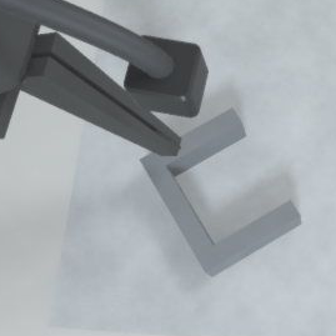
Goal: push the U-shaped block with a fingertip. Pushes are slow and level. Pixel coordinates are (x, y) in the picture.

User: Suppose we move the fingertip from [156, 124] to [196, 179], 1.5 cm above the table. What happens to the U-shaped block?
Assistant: It slides along with almost no turn.
